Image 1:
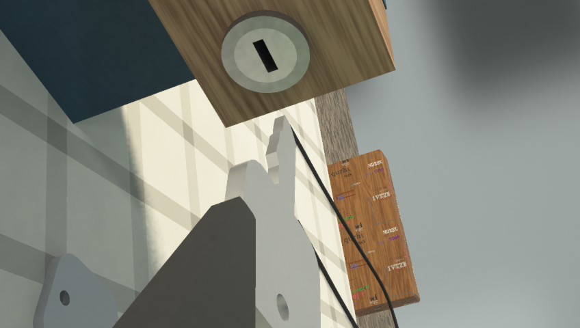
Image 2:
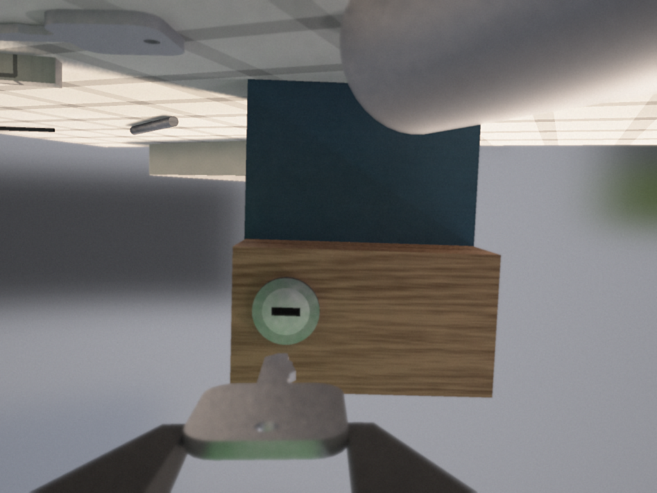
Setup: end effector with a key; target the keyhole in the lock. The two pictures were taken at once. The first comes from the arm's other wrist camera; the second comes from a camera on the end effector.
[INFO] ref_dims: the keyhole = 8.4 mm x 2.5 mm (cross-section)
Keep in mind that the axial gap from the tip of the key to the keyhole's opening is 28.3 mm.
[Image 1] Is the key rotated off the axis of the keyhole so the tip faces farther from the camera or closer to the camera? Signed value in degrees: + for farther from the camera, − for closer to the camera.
0
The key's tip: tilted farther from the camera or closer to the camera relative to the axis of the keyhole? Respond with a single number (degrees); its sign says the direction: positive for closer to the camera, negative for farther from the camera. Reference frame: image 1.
0
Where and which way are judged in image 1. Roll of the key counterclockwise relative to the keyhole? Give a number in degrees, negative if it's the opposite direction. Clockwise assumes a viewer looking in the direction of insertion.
2
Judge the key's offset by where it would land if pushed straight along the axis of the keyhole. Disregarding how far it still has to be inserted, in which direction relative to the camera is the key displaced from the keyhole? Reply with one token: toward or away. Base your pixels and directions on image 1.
toward
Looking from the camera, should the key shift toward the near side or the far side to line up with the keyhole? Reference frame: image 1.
Far side
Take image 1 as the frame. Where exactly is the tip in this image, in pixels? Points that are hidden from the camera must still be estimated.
(282, 121)
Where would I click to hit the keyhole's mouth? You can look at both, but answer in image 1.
(265, 56)
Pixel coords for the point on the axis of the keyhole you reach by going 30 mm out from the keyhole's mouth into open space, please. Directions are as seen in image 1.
(257, 138)
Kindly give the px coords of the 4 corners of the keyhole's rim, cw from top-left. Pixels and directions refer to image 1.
(252, 42), (262, 38), (278, 69), (268, 72)
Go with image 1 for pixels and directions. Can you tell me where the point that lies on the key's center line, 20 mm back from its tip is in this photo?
(278, 192)
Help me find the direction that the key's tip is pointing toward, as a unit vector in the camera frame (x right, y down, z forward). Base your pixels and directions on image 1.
[0.02, -0.64, 0.77]
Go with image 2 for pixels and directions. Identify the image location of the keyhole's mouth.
(285, 311)
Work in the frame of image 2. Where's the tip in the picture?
(282, 357)
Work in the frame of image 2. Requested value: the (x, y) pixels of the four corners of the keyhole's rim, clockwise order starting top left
(271, 306), (300, 307), (300, 316), (271, 315)
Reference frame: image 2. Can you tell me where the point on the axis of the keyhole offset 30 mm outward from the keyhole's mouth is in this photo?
(279, 337)
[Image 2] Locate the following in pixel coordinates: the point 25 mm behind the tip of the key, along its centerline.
(275, 393)
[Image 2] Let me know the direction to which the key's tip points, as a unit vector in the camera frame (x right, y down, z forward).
[-0.02, -0.09, 1.00]
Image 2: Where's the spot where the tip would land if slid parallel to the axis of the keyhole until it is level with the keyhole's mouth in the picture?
(288, 329)
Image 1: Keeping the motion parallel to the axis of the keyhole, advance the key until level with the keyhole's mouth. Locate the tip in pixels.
(286, 44)
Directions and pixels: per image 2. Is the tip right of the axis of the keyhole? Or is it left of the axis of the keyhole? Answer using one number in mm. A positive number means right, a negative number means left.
1
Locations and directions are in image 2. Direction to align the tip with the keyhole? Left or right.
Left
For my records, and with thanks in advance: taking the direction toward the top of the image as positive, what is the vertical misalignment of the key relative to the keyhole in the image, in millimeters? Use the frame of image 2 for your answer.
-5 mm
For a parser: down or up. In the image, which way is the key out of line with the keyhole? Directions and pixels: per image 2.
down
